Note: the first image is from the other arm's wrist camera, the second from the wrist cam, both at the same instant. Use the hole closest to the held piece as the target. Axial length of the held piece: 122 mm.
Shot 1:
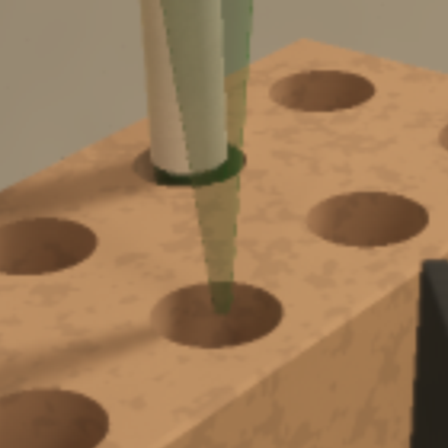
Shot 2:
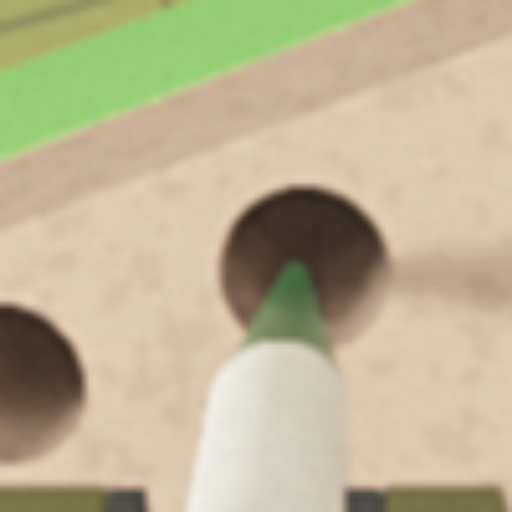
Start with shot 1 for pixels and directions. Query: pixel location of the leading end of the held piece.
(222, 310)
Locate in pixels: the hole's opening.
(216, 314)
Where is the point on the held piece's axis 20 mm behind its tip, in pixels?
(215, 169)
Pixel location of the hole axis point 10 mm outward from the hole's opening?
(212, 245)
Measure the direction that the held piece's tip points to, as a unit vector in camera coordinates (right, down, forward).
[0.05, 0.82, 0.57]
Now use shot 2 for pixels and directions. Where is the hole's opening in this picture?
(304, 272)
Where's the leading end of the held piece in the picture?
(295, 273)
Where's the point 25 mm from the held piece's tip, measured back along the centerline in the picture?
(287, 344)
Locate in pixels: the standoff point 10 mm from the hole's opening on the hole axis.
(302, 298)
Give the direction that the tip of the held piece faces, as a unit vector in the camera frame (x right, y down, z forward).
[0.00, -0.45, 0.89]
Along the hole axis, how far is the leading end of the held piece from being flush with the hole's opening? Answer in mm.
0.2 mm
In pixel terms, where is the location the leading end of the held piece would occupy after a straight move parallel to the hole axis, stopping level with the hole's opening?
(295, 273)
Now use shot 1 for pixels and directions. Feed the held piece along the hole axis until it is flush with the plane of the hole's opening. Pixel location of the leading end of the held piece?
(222, 311)
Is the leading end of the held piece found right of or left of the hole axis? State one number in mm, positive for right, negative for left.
0.8
